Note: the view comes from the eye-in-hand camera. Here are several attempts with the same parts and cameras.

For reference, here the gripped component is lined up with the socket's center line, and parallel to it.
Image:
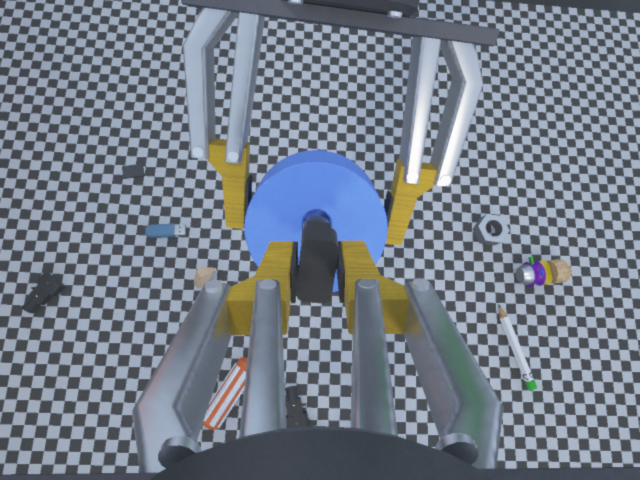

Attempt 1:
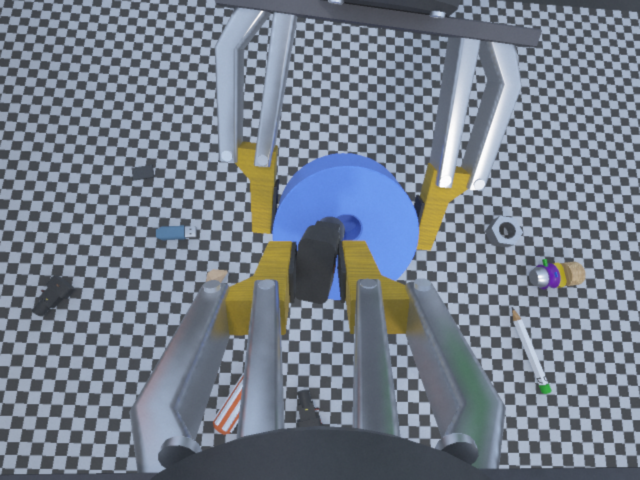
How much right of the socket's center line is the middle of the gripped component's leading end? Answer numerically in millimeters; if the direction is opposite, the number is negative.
-6.9
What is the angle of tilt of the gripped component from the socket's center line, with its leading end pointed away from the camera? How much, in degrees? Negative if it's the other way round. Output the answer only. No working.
2
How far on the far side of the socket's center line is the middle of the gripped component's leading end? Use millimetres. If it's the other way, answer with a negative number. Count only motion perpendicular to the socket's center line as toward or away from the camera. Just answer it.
-1.4
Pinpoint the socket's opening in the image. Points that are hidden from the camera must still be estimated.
(346, 229)
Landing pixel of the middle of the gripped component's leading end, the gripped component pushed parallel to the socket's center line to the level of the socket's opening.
(330, 228)
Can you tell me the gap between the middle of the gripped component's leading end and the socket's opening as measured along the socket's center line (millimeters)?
1.3 mm

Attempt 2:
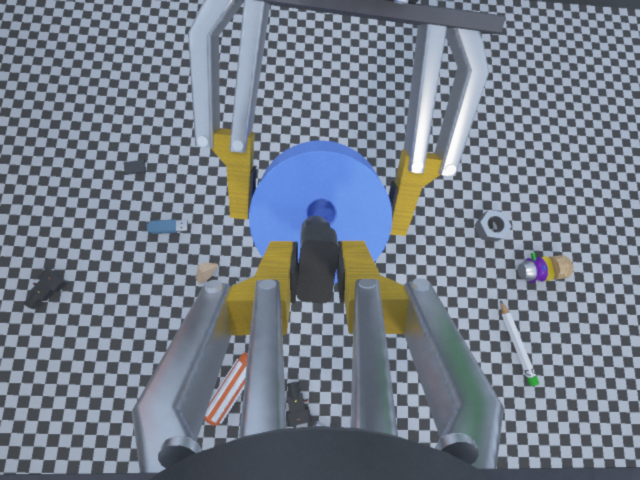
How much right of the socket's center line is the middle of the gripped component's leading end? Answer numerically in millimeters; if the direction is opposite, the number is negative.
-2.8
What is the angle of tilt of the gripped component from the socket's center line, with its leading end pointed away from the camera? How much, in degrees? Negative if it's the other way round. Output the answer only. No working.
0
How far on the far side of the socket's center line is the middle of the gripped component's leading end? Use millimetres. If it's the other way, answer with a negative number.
4.3
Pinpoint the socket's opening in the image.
(321, 213)
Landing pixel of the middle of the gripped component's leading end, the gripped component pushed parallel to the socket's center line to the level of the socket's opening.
(315, 222)
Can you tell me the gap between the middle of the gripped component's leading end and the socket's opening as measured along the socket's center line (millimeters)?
7.1 mm

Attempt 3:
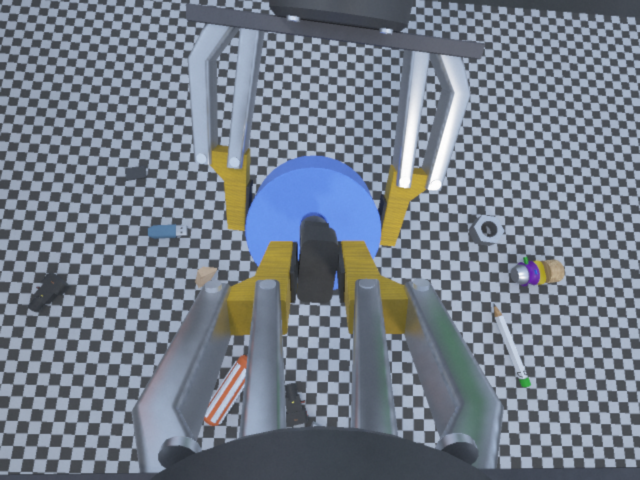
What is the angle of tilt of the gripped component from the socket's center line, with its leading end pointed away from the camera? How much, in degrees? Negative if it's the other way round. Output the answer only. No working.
0
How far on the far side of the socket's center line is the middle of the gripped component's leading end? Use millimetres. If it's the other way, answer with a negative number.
-4.4
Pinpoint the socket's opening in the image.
(313, 226)
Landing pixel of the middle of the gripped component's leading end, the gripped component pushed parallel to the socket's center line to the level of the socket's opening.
(313, 217)
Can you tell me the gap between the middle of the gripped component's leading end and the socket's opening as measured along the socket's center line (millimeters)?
14.0 mm

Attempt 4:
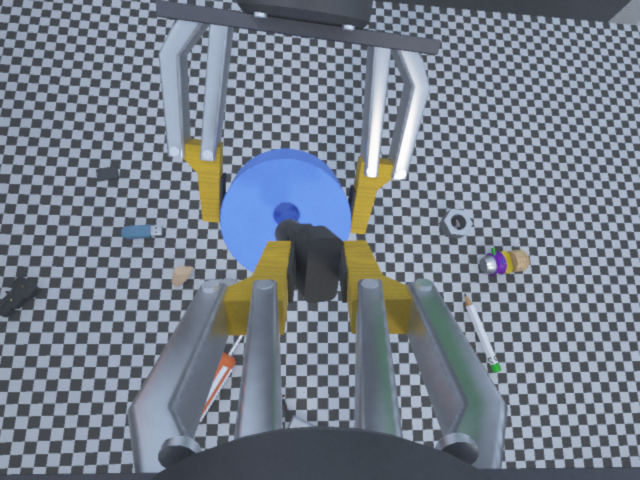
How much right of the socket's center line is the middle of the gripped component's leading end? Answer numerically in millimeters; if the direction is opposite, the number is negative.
0.9
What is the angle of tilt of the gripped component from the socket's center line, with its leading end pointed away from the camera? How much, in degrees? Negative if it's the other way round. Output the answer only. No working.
2
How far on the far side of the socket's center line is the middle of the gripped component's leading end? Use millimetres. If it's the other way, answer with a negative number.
-1.5
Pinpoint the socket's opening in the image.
(286, 215)
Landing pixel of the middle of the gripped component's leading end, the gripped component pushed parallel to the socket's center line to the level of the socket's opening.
(288, 212)
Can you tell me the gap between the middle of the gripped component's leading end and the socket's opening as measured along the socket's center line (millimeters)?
25.2 mm

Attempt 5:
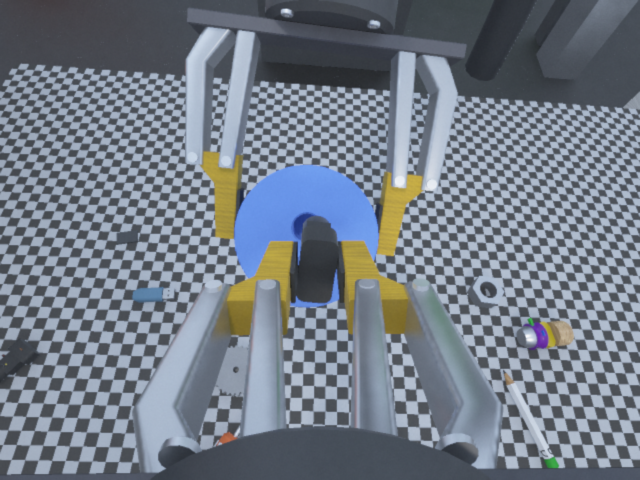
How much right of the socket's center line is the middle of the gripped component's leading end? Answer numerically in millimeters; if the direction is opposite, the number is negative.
4.3
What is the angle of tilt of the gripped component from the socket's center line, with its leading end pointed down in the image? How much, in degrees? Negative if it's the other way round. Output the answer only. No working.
-15
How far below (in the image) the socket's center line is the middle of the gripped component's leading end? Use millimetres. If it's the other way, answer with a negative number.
-0.3
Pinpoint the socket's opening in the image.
(307, 228)
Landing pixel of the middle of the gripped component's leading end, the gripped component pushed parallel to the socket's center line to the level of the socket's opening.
(316, 227)
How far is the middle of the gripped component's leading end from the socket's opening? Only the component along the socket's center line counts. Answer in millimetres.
Unclear from nearly end-on: probably 0 to 13 mm. A look from the side would settle it.

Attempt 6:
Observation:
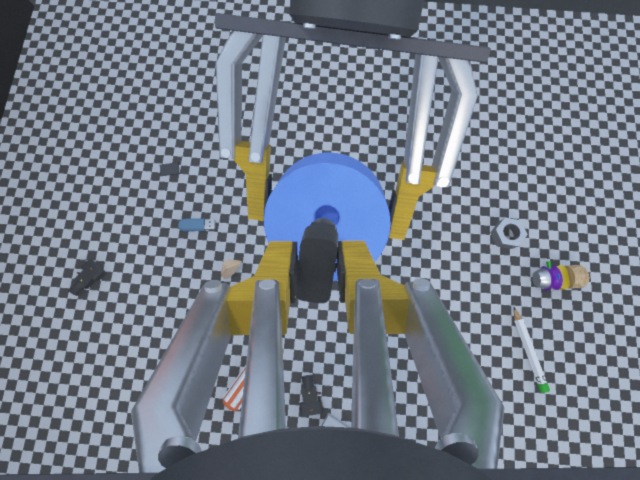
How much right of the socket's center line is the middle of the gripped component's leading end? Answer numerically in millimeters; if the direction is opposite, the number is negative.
-0.9
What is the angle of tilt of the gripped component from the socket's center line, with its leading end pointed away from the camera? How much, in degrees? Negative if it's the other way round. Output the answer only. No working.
2
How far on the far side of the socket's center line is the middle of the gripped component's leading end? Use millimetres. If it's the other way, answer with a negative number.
-4.1
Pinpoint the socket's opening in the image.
(326, 217)
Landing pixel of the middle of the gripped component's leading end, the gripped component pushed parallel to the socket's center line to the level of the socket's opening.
(326, 210)
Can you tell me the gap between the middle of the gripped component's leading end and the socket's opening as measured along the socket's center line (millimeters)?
28.2 mm

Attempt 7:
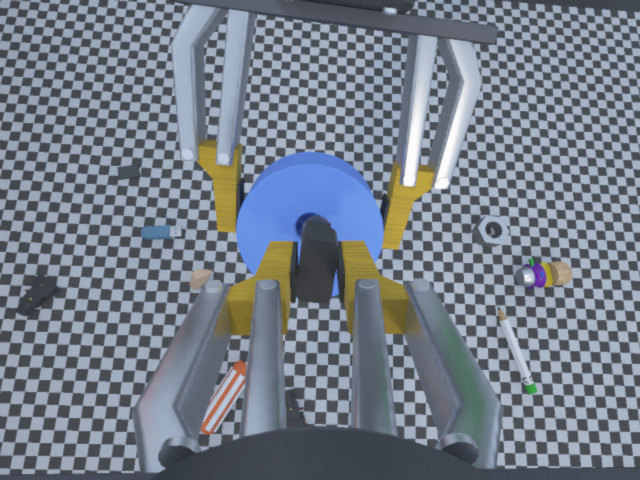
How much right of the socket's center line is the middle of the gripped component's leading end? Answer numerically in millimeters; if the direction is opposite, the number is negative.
2.8
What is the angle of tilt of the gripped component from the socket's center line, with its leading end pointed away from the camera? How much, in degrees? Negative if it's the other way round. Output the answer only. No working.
0
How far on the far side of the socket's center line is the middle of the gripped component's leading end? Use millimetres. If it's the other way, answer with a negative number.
0.3
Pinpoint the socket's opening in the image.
(310, 227)
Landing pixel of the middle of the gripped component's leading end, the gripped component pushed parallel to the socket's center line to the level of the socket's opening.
(316, 228)
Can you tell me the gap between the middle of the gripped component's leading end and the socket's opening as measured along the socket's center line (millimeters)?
0.2 mm
